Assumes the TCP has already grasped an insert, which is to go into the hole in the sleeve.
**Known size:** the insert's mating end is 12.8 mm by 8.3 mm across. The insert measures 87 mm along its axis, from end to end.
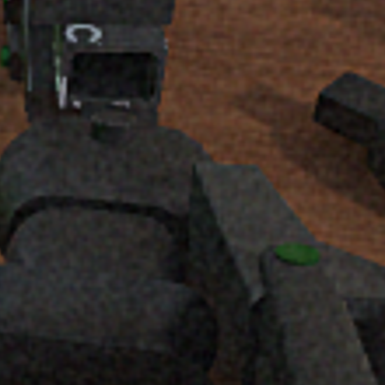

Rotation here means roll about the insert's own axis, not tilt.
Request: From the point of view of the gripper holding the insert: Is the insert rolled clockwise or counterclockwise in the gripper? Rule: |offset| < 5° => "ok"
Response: ok

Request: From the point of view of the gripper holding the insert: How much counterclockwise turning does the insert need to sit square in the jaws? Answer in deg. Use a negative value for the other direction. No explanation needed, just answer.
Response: 1.7
